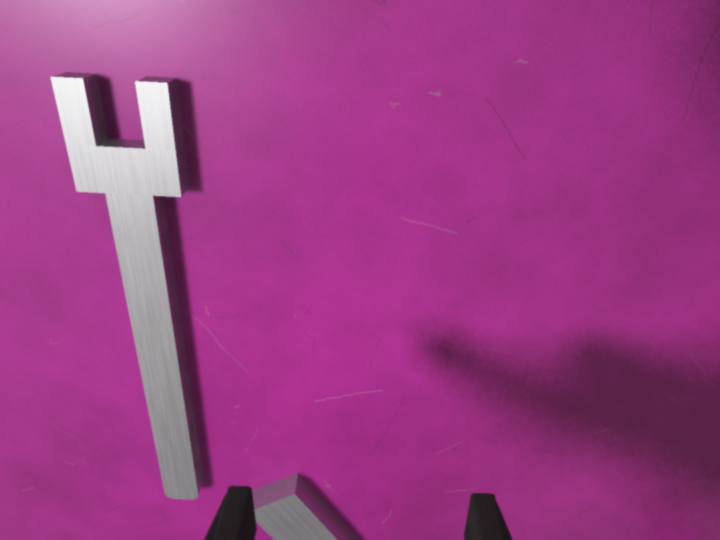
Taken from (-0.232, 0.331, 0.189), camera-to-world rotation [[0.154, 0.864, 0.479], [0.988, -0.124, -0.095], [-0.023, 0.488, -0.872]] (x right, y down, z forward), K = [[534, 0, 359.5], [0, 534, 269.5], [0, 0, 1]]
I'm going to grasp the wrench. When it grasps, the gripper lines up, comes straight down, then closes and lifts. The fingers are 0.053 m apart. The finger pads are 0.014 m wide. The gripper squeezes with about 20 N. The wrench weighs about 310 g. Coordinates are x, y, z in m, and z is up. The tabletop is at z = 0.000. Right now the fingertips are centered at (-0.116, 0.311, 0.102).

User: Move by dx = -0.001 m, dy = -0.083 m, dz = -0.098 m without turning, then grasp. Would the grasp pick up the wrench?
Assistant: Yes
